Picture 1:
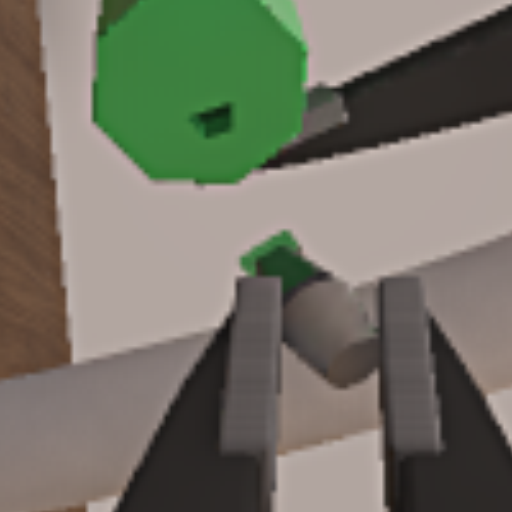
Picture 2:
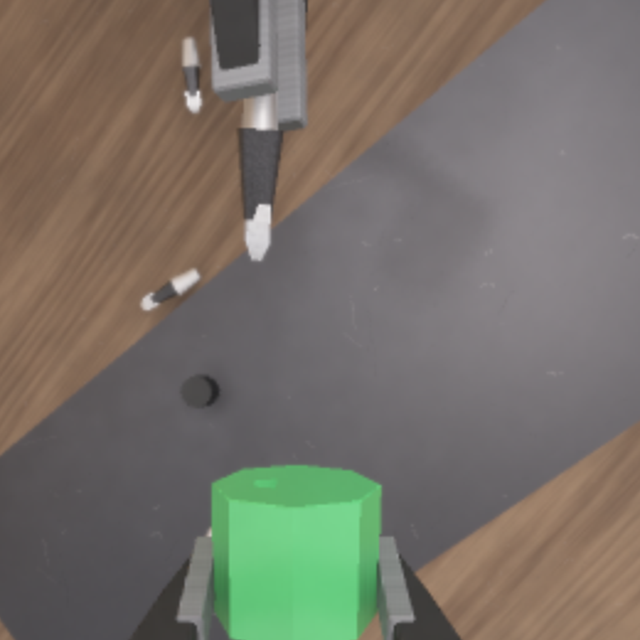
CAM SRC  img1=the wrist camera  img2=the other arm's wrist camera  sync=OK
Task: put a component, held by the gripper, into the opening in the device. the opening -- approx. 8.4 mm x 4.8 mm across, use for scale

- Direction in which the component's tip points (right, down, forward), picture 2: [-0.06, 0.91, 0.41]
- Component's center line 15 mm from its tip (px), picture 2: (258, 179)
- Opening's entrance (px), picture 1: (214, 122)
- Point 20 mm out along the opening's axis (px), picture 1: (219, 169)
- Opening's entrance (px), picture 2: (265, 483)
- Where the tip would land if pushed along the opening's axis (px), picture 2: (257, 488)
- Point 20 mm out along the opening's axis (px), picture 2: (265, 393)
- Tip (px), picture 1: (262, 249)
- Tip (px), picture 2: (255, 259)
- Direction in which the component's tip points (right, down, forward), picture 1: [-0.29, -0.22, 0.93]
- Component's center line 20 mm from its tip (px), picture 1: (305, 301)

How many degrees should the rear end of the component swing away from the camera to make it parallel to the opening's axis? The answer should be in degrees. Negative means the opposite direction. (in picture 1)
6

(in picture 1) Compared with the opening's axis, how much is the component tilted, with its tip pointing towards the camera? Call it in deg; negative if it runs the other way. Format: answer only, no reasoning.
-6

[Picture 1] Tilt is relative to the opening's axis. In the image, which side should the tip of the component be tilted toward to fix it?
Right

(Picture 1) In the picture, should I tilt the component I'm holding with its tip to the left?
No
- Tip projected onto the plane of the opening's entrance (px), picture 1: (243, 121)

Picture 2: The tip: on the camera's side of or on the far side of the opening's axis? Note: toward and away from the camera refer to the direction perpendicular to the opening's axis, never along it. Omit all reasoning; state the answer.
Camera's side
